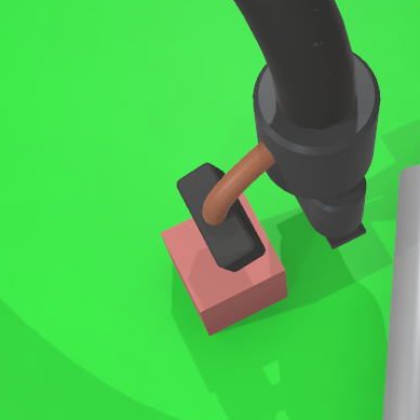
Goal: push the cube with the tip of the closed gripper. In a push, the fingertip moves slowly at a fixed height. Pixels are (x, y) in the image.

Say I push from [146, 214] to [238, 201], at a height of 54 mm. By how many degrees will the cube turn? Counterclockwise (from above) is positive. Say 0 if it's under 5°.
-12
